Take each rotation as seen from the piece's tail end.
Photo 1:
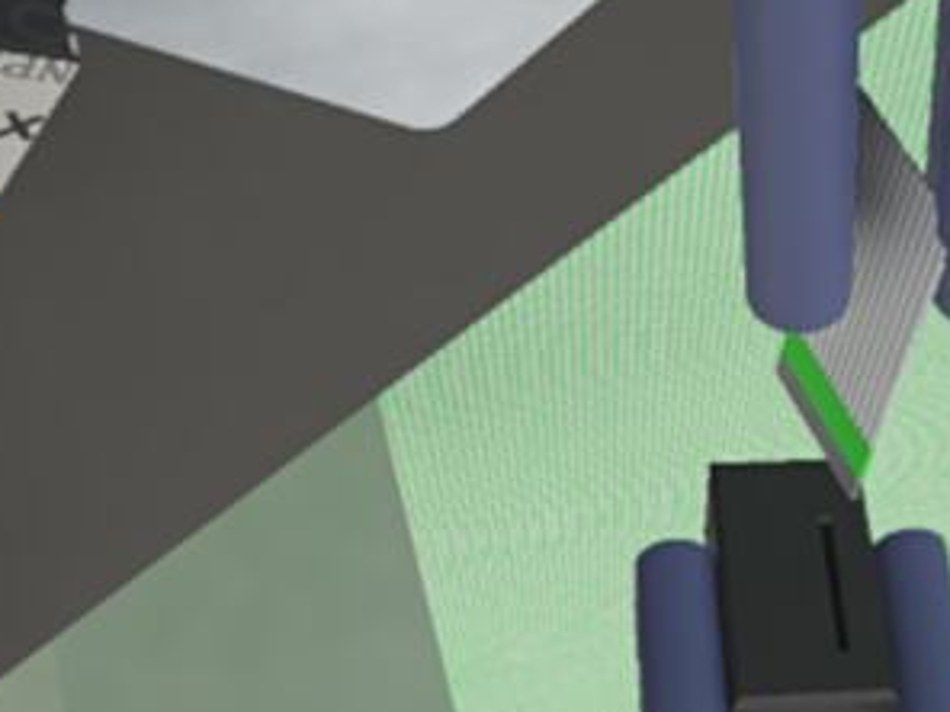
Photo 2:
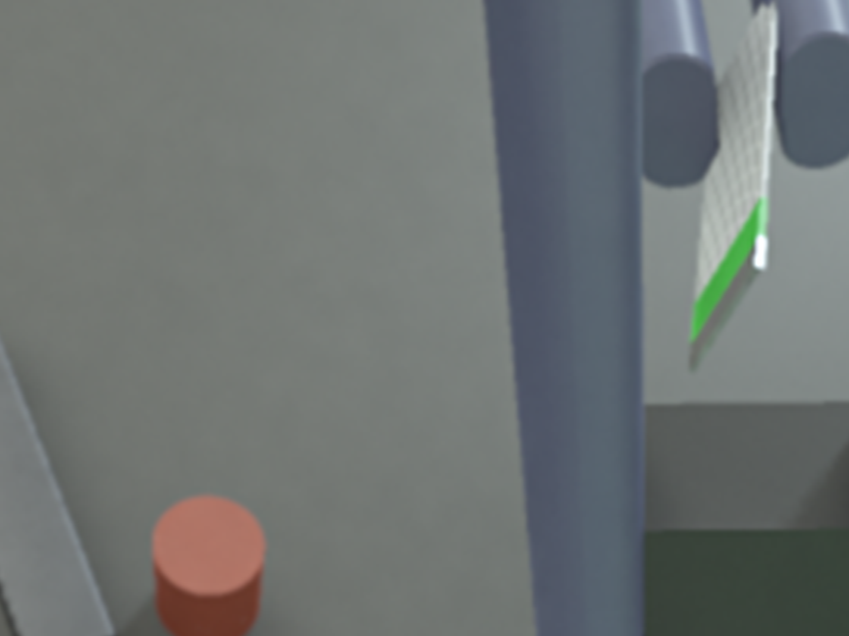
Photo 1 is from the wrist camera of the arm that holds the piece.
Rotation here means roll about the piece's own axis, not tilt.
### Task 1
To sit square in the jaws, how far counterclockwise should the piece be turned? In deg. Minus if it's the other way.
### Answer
-26.8
